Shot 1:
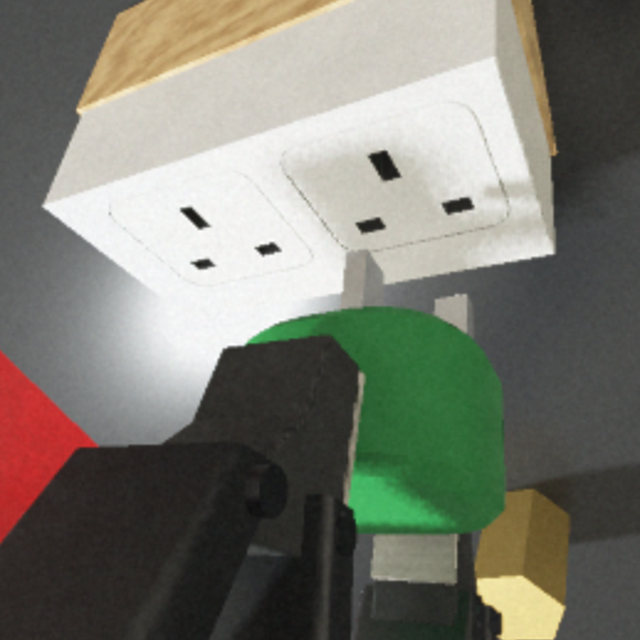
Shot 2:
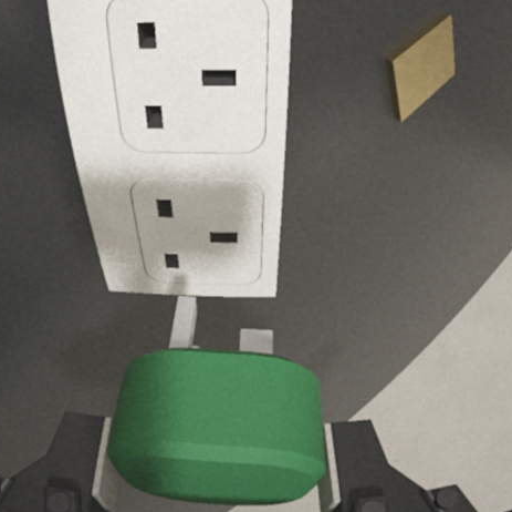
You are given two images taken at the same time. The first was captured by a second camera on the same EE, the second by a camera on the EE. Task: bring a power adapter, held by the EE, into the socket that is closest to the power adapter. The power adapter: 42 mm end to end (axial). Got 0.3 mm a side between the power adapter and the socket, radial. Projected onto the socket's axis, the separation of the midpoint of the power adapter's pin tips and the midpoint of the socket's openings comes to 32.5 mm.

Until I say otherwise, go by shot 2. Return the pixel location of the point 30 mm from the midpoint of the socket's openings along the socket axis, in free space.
[189, 314]
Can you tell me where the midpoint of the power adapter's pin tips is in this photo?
[227, 331]
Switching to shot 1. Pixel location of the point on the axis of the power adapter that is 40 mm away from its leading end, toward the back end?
[366, 498]
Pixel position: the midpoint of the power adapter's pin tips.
[381, 283]
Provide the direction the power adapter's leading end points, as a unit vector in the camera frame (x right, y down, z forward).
[0.08, -0.90, 0.43]
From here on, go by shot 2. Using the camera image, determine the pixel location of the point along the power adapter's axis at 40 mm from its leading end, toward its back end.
[215, 478]
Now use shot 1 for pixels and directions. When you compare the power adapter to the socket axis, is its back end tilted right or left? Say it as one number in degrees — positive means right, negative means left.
+1
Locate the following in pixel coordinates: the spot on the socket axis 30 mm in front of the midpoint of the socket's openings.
[387, 302]
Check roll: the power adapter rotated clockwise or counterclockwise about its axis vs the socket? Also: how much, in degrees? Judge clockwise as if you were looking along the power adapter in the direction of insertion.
clockwise, 2°
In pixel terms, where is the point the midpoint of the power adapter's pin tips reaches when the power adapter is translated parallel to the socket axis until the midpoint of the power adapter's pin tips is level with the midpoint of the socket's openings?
[394, 154]
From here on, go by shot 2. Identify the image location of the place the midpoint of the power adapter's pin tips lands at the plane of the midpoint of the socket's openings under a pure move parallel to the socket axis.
[231, 245]
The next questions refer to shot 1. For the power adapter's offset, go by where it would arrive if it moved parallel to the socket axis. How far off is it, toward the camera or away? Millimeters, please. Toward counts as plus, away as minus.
+10 mm
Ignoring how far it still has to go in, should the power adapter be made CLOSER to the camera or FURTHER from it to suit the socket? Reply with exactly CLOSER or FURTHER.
FURTHER
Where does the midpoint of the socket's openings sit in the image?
[397, 189]
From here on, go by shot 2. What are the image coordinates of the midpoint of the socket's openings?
[199, 237]
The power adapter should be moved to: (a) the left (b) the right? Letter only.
a
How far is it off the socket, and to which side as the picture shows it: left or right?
10 mm to the right
